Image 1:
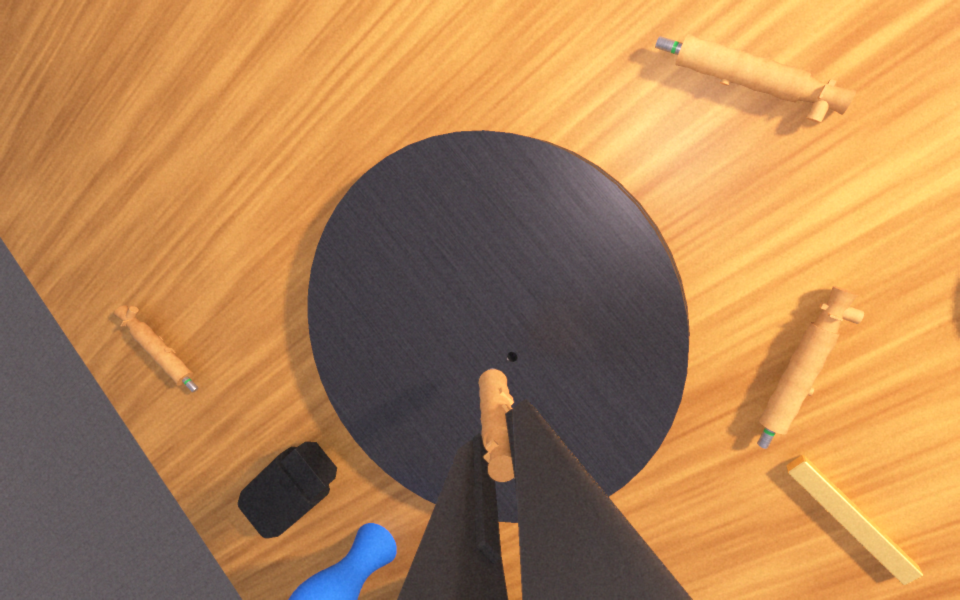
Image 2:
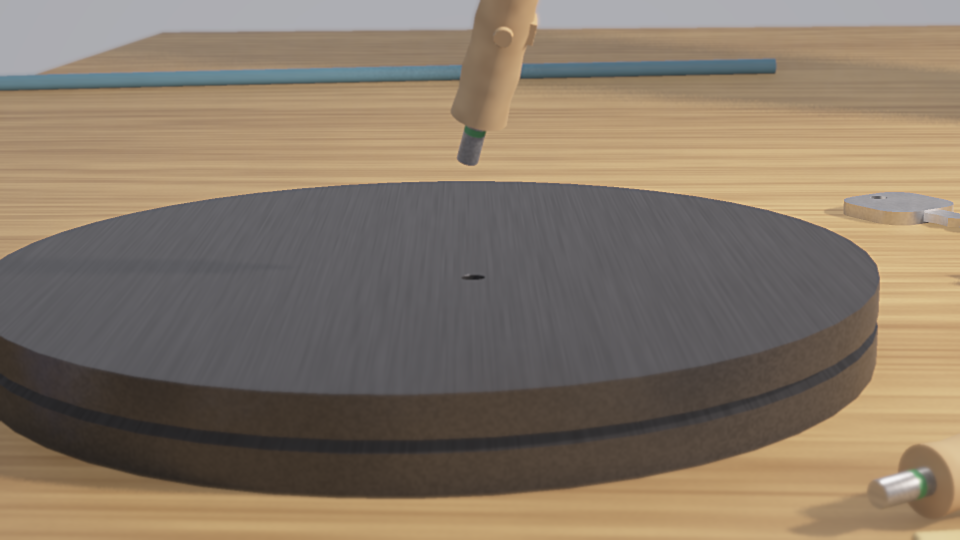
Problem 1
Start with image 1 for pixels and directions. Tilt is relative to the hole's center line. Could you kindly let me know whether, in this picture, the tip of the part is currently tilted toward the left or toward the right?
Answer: The tip is tilted toward the left.
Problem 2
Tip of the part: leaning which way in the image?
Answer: Left
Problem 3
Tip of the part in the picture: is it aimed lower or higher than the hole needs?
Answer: higher
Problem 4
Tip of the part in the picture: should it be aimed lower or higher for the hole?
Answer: lower
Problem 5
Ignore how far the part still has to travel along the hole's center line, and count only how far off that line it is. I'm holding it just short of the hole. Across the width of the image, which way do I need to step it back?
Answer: To the right.
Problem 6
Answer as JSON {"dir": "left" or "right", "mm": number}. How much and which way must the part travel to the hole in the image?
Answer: {"dir": "right", "mm": 1.1}
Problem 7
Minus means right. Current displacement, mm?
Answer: 1.1 mm
